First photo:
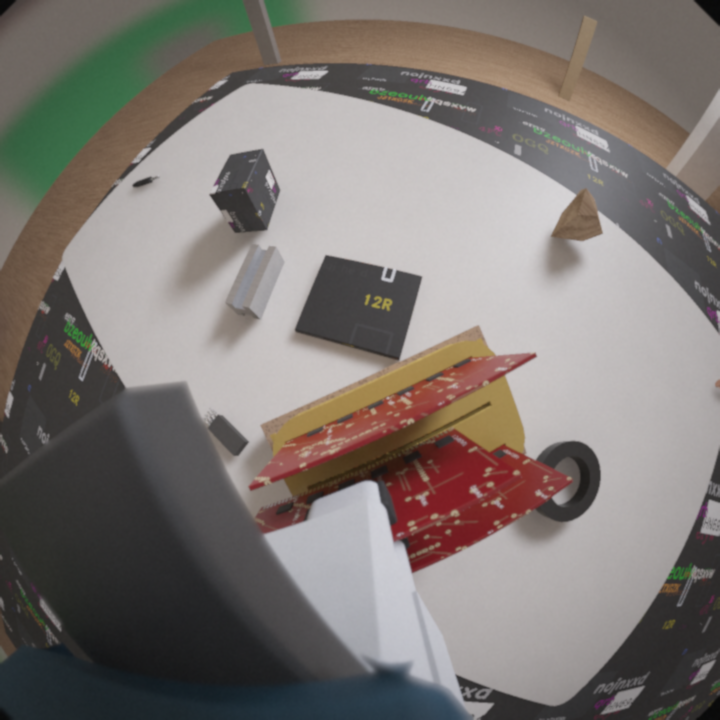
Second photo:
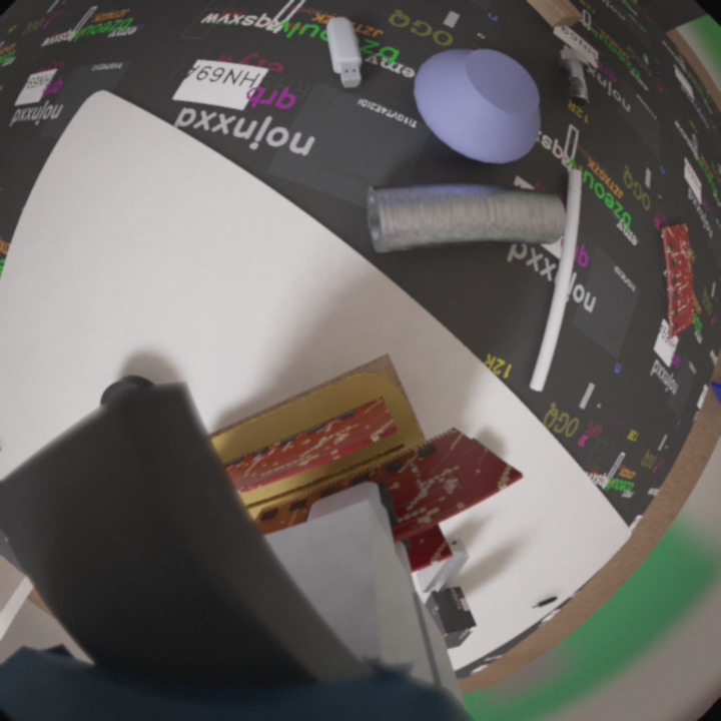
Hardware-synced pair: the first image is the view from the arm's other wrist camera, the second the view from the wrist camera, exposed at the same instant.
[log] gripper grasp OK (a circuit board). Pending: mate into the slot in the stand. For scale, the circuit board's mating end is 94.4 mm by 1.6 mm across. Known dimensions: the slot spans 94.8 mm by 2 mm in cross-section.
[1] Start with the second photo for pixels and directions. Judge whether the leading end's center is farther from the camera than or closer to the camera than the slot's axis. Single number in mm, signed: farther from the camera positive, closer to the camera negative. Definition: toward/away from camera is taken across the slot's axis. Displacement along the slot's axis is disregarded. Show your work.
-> The second photo: leading end at (355,474), slot at (309,484)
The first photo: leading end at (354,473), slot at (401,449)
Let g be the gap along the axis, d the offset away from the second photo's camera, and s the offset to the right in the second photo
s ≈ 19.3 mm
In the second photo it looks -11.4 mm out along the axis: 0.43 g + 0.89 d - 0.13 s = -11.4
In the first photo it looks -1.2 mm out along the axis: 0.31 g - 0.69 d - 0.66 s = -1.2
Solving: g = 7.2 mm, d = -13.5 mm
So: -13.5

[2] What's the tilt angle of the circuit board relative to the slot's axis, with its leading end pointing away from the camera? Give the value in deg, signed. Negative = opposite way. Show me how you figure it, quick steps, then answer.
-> If it were straight, the circuit board would be seen about 22° from end-on
It's seen about 21° from end-on
Its tail end leans 22 - 21 = 1° closer to the camera, so its leading end points farther from the camera
So: 1

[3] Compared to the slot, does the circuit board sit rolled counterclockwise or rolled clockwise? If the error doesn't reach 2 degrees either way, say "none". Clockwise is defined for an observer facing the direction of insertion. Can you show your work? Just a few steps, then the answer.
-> Across its leading end, its midline runs from (267,507) to (449,431)
Matched to the slot, that would run from (267,507) to (449,431)
So it's rolled about 0°
So: none

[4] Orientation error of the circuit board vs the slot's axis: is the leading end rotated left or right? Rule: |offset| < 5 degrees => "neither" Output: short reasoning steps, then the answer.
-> Leading end at (355,474)
10 mm back along its center line: (355,482)
If it were straight, that would be at (355,483)
The difference has a component of 0.2 px right
At about 2.47 px/mm, that's 0.2 / 2.47 = 0.1 mm
Its tail end leans asin(0.1 / 10) = 1° that way, so its leading end points left
So: neither
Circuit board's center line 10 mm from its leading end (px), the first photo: (354,482)
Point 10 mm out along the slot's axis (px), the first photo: (405,455)
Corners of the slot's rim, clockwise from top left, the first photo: (311,485), (486,403), (487,407), (313,489)
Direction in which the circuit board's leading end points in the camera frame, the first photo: [0.00, 0.00, 1.00]
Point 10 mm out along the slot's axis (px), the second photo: (306,493)
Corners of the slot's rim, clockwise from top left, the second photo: (231,509), (398,445), (400,449), (233,512)
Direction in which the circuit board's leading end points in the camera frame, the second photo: [0.00, 0.00, 1.00]
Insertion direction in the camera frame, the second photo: [0.01, -0.02, 1.00]
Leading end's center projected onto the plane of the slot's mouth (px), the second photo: (356,468)
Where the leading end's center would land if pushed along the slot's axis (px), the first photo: (354,468)

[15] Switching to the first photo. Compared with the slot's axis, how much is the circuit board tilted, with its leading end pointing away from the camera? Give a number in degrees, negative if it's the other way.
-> -1

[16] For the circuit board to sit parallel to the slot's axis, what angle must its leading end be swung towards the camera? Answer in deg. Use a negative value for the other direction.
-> -1
